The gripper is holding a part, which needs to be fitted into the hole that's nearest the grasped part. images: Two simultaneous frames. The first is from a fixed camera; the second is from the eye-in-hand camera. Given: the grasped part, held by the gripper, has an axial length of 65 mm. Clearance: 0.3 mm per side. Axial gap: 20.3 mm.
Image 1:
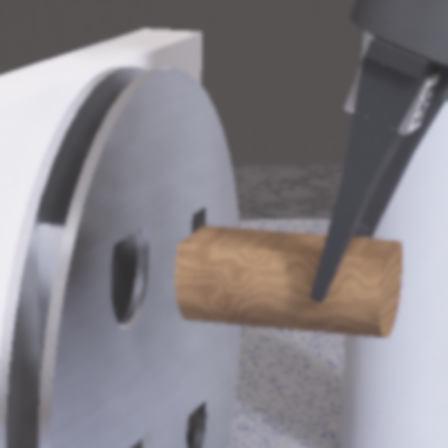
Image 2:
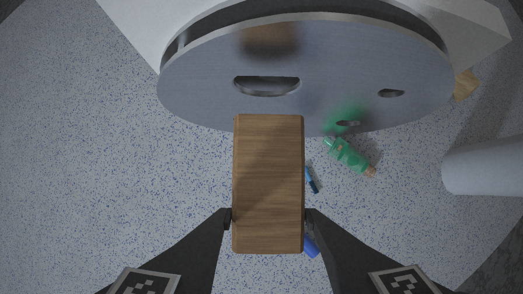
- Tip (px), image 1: (191, 265)
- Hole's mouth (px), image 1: (130, 269)
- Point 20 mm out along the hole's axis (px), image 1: (190, 274)
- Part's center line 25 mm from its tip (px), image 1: (268, 271)
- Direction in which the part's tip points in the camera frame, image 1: [-0.97, -0.10, 0.23]
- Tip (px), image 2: (268, 119)
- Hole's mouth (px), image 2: (267, 85)
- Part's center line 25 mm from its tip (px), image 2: (268, 169)
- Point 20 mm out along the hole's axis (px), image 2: (266, 120)
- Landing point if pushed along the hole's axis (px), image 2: (269, 82)
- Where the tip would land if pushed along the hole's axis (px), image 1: (131, 260)

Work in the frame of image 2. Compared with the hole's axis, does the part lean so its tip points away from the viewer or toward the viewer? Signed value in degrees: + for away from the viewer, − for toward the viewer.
0

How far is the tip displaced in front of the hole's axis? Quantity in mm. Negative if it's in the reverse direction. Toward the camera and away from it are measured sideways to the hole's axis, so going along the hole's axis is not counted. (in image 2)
2.8

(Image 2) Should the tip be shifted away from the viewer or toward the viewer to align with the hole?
Away

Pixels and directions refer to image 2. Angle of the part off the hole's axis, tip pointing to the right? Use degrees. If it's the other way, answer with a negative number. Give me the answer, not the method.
0
